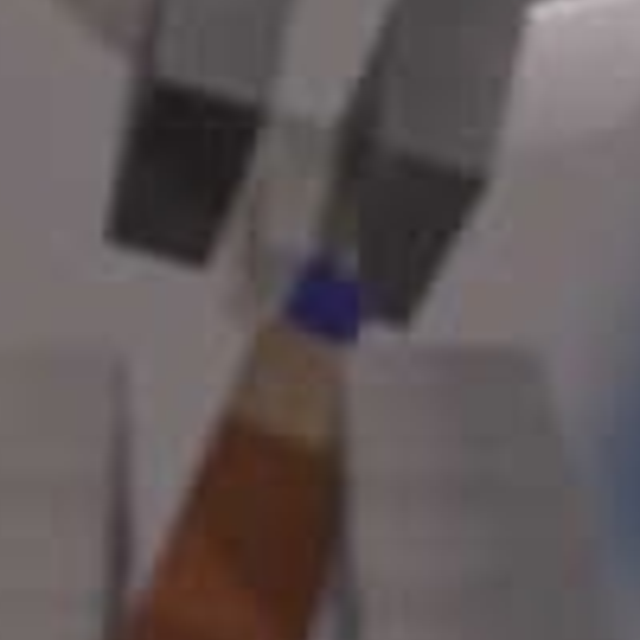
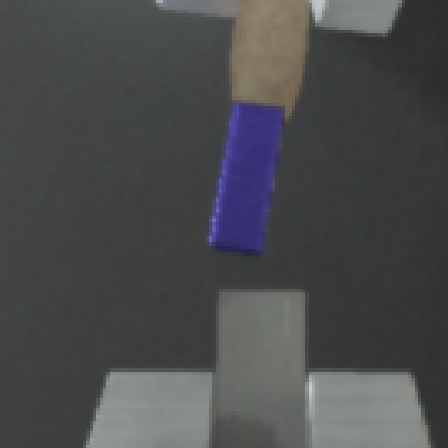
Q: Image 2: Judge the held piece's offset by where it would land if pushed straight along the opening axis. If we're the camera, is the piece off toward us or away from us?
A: toward us
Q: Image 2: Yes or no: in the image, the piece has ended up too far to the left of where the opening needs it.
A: Yes
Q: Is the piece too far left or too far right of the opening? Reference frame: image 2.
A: left
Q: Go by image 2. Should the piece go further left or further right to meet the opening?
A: right
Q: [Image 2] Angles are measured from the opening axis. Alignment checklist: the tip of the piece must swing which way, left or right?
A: right
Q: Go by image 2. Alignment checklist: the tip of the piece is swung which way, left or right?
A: left
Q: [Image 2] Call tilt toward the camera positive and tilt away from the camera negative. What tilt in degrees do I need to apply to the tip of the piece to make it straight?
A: +5°
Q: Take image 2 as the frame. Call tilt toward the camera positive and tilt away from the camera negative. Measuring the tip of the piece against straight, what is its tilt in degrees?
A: -5°
